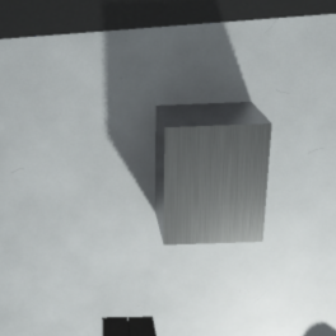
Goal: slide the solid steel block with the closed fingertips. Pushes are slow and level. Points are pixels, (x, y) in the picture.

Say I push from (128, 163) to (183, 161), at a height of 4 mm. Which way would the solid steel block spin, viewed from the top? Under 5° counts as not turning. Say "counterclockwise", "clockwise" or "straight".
straight
